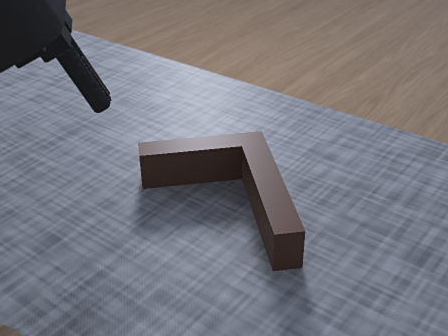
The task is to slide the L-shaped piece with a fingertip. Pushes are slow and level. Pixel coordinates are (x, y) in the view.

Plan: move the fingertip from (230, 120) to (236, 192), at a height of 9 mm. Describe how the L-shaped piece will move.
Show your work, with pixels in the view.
In the view, it goes mostly down.
The center of mass is at (236, 180). Projected to the push's height, it's at (236, 185).
The push's line passes through the center of mass.
Pushing down, through the center of mass, slides it with almost no turn.
Answer: It slides along with almost no turn.
